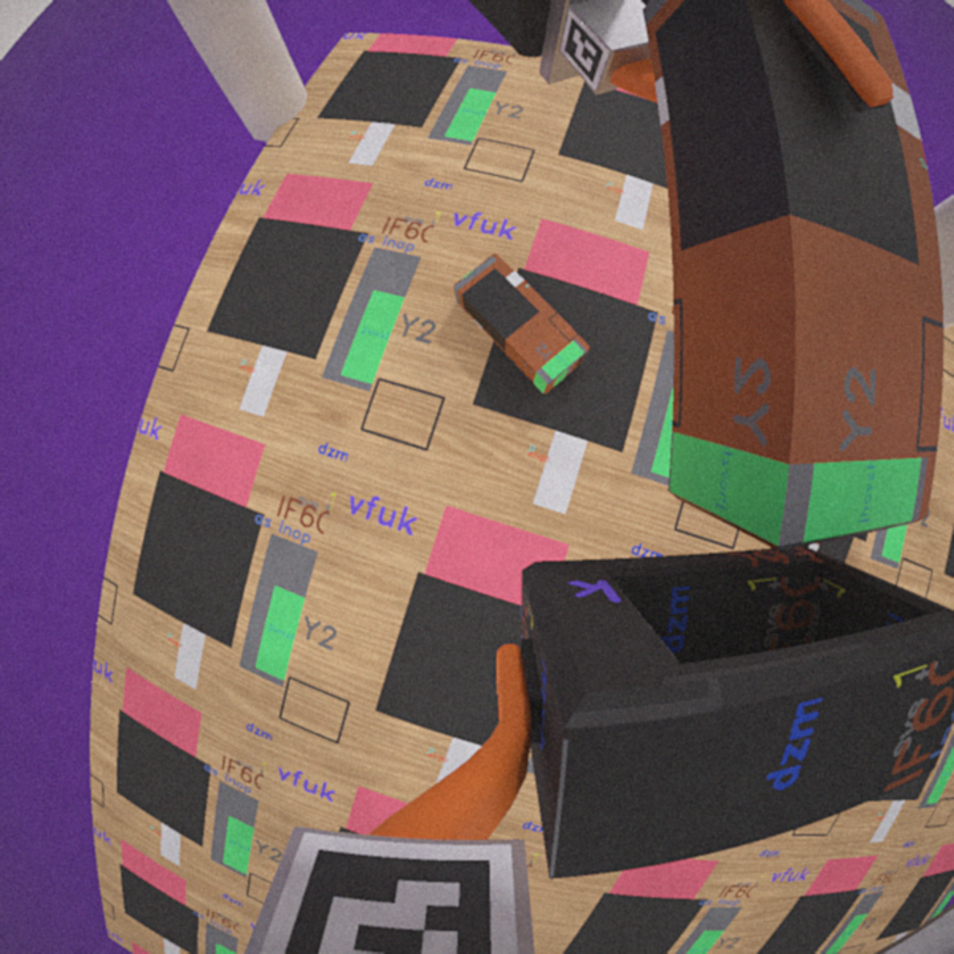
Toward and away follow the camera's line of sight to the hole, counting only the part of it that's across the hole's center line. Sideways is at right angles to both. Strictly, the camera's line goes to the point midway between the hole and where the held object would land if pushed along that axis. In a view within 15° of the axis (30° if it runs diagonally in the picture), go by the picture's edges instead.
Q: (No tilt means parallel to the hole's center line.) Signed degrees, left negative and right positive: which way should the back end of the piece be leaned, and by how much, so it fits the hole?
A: -4°

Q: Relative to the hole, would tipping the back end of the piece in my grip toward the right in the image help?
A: No

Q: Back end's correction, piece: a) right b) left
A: b

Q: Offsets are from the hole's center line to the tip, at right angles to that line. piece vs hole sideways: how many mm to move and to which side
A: 3.7 mm, left

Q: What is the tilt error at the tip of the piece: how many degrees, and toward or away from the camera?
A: 5° away from the camera

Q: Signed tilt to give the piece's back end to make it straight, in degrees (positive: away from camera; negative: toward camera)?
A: +5°

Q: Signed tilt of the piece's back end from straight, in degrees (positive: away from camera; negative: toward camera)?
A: -5°

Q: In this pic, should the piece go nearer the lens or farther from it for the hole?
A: Nearer

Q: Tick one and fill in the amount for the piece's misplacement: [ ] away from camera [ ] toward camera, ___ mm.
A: Away from camera, 12.8 mm
